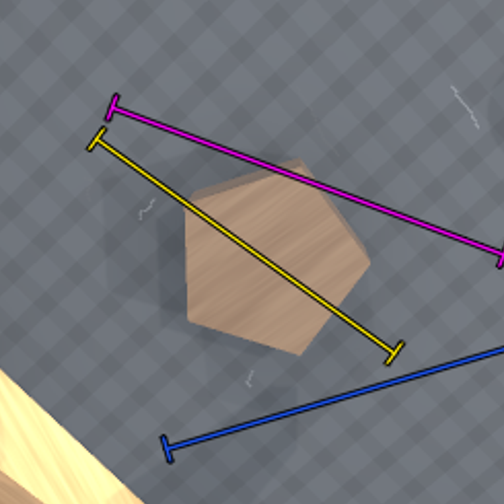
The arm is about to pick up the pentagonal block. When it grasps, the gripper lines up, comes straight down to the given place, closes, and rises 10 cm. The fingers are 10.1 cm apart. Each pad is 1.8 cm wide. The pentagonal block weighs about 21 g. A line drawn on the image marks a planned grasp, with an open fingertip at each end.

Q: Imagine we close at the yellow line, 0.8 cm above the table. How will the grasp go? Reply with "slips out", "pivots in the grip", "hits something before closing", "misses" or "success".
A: success
